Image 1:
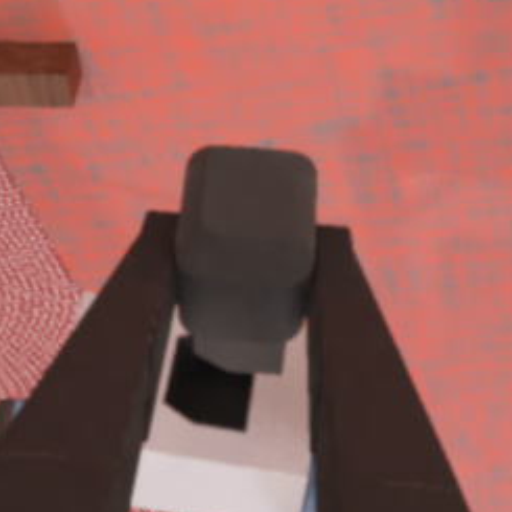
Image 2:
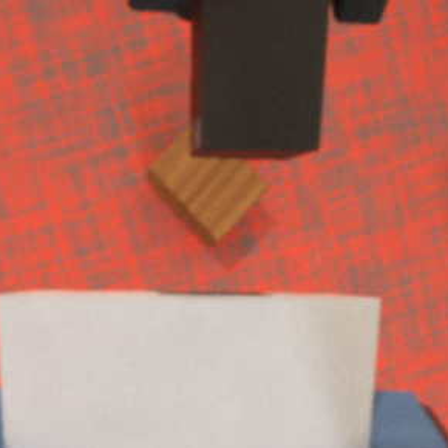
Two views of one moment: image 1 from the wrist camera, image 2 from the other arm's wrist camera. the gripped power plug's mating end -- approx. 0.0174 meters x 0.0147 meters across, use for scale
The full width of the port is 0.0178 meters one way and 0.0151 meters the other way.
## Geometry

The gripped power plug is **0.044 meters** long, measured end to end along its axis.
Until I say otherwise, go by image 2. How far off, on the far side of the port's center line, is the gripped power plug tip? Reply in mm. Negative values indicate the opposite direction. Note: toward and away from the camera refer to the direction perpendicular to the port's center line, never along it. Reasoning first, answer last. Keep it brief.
Image 2: tip at (248, 155), port at (213, 293)
Image 1: tip at (241, 321), port at (211, 375)
Let g be the gap along the axis, d the offset away from image 2's camera, and s the offset to the right in image 2
s ≈ 4.3 mm
In image 2 it looks 18.4 mm out along the axis: 1.0 g + 0.02 d = 18.4
In image 1 it looks 8.7 mm out along the axis: 0.43 g + 0.88 d - 0.21 s = 8.7
Solving: g = 18.4 mm, d = 1.9 mm
=> 1.9

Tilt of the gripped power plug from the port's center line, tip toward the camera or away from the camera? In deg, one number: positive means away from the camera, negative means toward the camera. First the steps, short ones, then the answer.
Tip at (248, 155)
10 mm back along its center line: (251, 72)
If it were straight, that would be at (250, 73)
The difference has a component of 1.8 px toward the camera
At about 2.16 px/mm, that's 1.8 / 2.16 = 0.8 mm
Its rear end leans asin(0.8 / 10) = 5° that way, so its tip points away from the camera
=> 5

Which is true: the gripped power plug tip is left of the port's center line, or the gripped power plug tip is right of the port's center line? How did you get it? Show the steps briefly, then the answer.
Tip at (248, 155), port at (213, 293)
Gap along the axis ≈ 18.4 mm
Pushed straight in, it lands at (243, 294)
Its miss has a component of 30.5 px right
Scale that way ≈ 7.07 px/mm
Offset = 30.5 / 7.07 = 4.3 mm
=> right

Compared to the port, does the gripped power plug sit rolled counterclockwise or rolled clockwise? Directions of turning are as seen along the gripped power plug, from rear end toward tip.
counterclockwise

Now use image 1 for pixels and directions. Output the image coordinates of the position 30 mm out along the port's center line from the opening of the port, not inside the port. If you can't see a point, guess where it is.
(215, 290)

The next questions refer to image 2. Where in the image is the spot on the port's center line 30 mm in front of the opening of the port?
(218, 55)

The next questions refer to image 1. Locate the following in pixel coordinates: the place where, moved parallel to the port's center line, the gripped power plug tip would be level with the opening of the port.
(237, 371)
